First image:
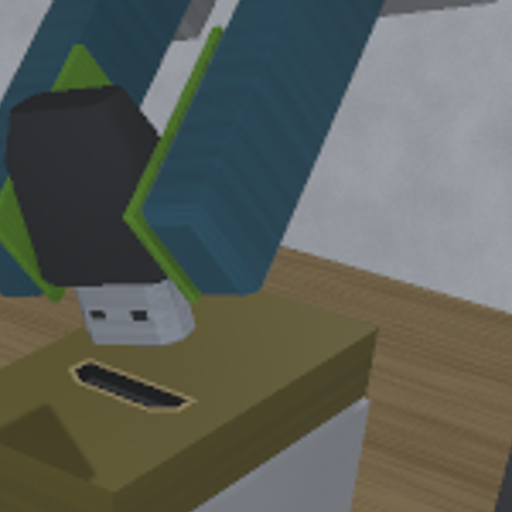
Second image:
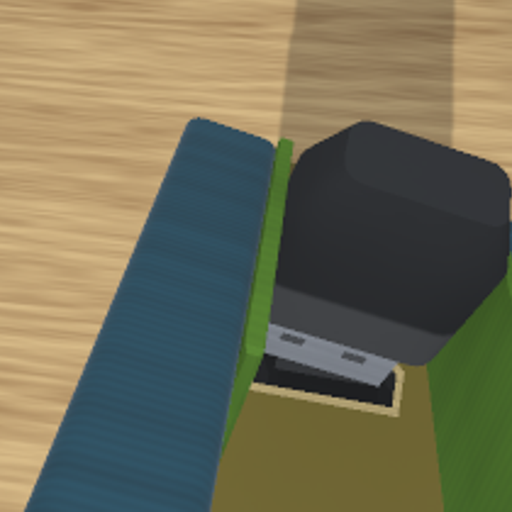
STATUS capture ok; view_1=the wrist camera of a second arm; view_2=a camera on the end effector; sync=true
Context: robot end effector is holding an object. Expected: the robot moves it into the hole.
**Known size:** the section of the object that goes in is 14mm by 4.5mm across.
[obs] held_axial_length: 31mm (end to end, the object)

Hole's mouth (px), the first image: (126, 387)
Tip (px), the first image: (138, 337)
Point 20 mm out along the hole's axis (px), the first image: (143, 236)
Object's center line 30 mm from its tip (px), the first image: (67, 106)
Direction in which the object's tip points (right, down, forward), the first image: [0.34, 0.86, 0.39]
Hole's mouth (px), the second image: (326, 368)
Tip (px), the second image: (314, 345)
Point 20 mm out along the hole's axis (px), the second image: (315, 302)
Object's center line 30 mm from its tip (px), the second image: (425, 178)
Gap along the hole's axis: 7.2 mm
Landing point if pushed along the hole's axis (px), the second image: (318, 366)
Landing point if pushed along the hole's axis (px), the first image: (132, 390)
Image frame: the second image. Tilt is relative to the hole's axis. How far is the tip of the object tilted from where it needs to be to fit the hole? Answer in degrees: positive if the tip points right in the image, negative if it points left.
-21°
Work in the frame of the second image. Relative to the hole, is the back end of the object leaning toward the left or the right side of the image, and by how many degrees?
Toward the right side, 21 degrees
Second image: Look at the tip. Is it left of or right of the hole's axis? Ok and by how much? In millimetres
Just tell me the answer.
Left, 0.8 mm
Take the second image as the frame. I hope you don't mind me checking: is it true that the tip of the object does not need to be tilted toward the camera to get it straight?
Yes
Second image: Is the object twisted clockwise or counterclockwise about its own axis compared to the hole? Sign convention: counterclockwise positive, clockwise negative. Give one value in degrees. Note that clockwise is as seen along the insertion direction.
0
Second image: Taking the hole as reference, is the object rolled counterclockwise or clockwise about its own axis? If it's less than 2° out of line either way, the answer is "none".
none
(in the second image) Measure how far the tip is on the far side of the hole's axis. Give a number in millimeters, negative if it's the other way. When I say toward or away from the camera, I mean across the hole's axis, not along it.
0.4
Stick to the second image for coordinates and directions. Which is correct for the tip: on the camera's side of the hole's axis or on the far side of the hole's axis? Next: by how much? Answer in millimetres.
Far side, 0.4 mm
